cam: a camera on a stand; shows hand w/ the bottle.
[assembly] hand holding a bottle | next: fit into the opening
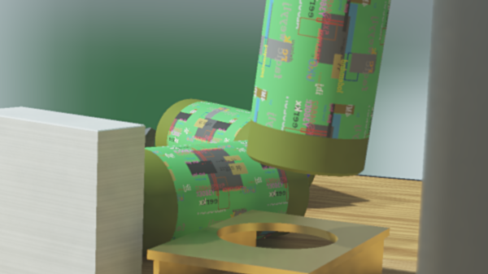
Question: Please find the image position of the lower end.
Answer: (304, 163)
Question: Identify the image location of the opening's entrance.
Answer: (277, 235)
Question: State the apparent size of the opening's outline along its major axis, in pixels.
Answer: 121 px
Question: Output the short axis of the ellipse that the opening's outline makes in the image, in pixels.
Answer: 26 px
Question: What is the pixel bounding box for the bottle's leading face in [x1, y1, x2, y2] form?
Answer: [249, 151, 359, 176]
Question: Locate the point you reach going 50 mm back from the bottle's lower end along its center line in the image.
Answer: (318, 72)
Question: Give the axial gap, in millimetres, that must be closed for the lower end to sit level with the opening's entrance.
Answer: 43.1 mm
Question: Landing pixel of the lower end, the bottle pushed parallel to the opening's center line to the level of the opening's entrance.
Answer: (300, 240)
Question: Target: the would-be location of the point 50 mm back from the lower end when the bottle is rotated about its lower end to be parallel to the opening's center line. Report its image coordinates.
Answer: (309, 71)
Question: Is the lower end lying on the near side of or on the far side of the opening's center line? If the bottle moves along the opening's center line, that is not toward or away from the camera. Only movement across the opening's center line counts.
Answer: Near side
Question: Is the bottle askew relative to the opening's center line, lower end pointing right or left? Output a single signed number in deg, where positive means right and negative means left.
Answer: -5.1
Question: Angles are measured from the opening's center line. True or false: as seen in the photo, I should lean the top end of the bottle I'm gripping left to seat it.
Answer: True
